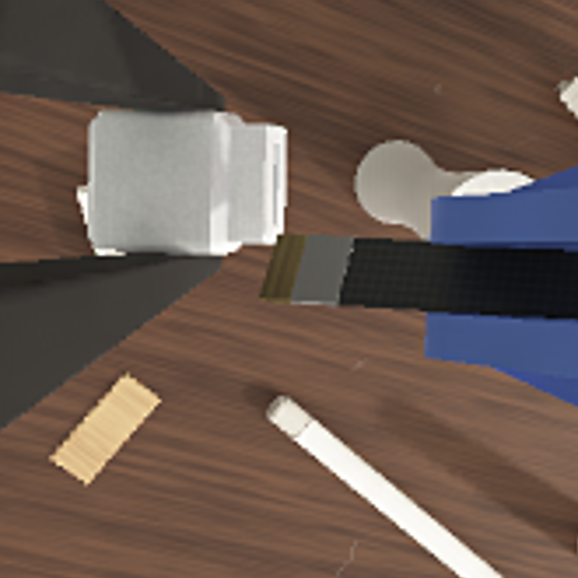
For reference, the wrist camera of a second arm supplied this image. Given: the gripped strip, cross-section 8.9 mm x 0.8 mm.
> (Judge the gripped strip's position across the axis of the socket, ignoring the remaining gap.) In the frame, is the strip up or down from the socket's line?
It's down from the line in the frame.
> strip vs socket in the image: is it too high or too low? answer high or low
low
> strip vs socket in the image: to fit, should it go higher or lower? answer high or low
high
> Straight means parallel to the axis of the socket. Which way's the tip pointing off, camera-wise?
Away from the camera.
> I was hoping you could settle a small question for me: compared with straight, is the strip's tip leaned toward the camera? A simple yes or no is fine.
No
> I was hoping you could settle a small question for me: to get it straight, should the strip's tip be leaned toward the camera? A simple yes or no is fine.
Yes
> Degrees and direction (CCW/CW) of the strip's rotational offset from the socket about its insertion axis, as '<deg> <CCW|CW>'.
32 CW
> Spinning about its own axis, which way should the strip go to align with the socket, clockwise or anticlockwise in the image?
It should go anticlockwise.
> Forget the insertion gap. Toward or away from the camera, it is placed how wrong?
Too much toward the camera
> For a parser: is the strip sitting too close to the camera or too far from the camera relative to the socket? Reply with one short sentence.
It is too close to the camera.
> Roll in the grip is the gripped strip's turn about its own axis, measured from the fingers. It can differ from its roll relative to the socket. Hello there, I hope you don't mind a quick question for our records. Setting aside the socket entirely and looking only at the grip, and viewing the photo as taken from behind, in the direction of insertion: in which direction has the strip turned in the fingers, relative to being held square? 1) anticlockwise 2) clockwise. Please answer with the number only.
2
